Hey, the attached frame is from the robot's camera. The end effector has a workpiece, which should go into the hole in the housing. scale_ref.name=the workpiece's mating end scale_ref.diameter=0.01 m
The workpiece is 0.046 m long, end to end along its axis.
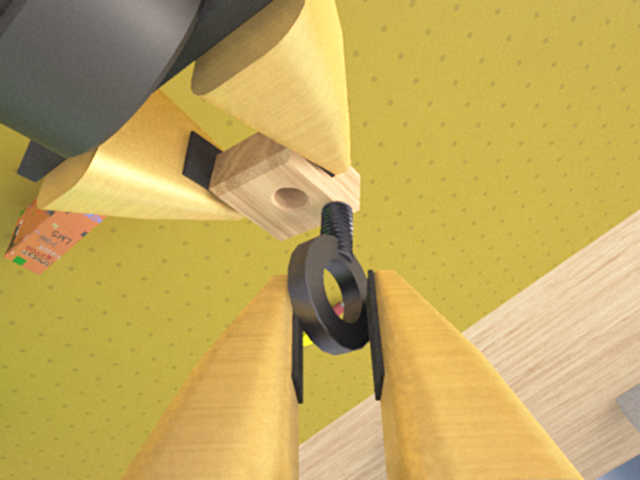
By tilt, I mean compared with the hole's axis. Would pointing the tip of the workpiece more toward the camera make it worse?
No
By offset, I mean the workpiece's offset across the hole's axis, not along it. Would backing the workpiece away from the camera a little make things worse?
Yes
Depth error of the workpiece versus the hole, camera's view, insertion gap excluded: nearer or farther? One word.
farther
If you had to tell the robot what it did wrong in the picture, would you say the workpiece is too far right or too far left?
I'd say it's too far right.
